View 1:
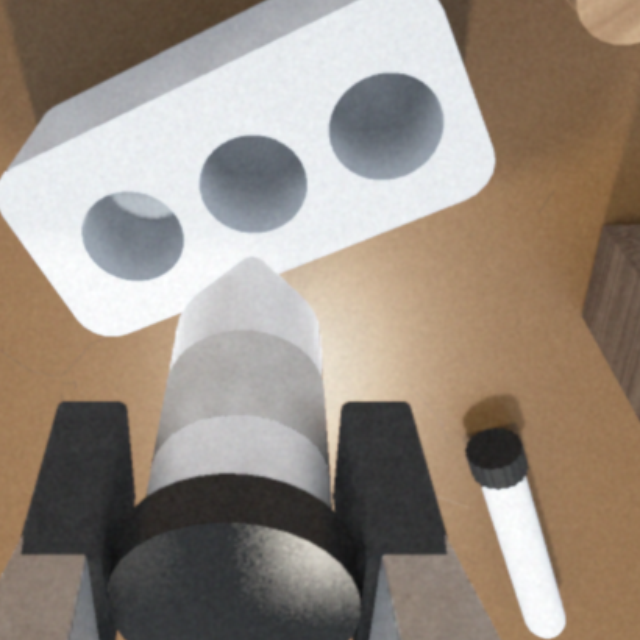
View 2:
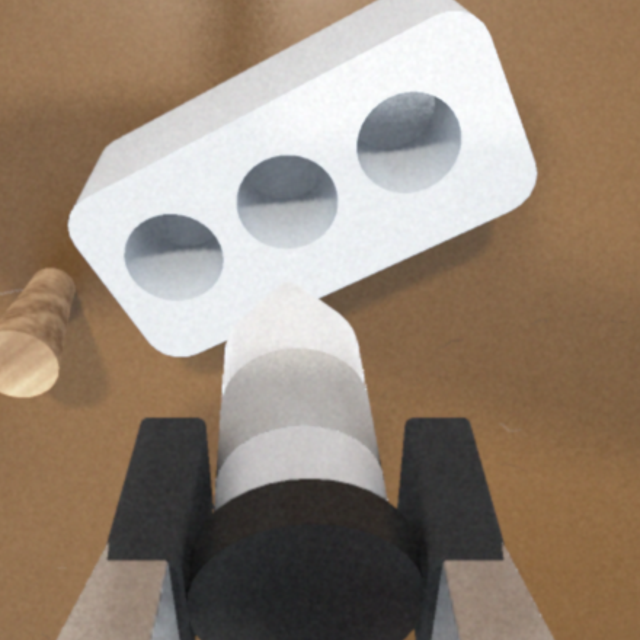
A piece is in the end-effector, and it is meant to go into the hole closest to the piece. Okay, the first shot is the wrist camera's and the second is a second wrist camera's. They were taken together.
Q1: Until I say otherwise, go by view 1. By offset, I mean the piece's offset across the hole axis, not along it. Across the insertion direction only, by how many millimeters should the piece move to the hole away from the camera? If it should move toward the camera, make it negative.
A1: +2 mm
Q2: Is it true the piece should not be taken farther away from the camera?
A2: No
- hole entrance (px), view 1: (253, 185)
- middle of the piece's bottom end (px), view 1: (252, 269)
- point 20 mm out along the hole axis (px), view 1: (250, 226)
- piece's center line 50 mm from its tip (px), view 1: (241, 457)
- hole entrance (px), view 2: (287, 203)
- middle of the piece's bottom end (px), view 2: (288, 294)
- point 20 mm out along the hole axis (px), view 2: (290, 239)
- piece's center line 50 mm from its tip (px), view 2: (298, 466)
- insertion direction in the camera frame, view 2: [-0.05, -0.53, 0.85]
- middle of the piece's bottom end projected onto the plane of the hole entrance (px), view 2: (283, 211)
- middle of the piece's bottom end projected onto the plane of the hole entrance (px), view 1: (257, 178)
